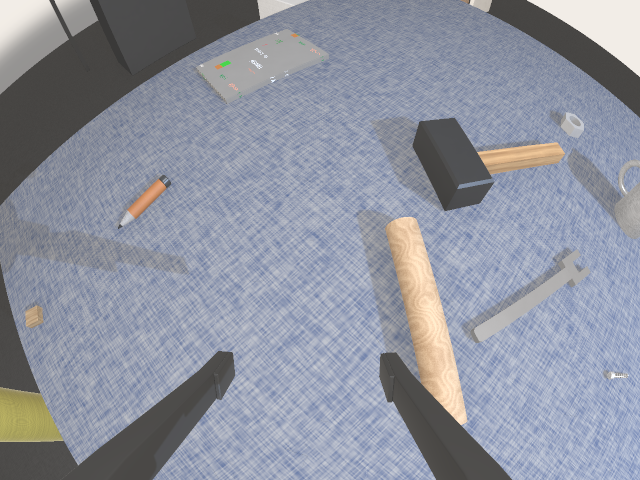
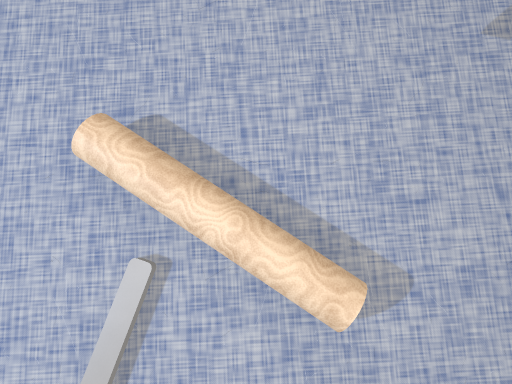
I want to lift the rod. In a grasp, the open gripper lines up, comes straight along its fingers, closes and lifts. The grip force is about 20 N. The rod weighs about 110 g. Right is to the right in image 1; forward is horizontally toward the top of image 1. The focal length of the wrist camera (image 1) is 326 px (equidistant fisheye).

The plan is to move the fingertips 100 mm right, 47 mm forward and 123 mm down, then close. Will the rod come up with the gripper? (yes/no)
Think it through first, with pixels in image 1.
Open fingertips: (386, 321) and (461, 317)
Their height above the table: 18 mm
Way in: clear.
The fingers overlap it by 22 mm from their tips.
Width at the pads: 34 mm
Once gripped, the pads press on it about 10° from head-on.
Weight: about 110 g
Center of mass: (426, 320)
The pads can hold that.
Answer: yes

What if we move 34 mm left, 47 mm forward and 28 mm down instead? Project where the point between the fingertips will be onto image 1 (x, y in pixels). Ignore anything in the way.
(254, 291)

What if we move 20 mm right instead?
(347, 366)
